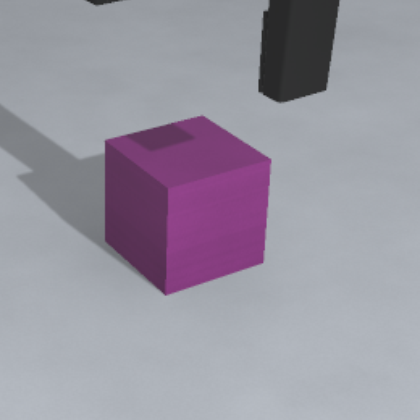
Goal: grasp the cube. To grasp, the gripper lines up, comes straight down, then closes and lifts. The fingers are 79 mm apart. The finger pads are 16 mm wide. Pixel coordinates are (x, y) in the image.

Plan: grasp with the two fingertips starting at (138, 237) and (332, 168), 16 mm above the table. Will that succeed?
Yes.
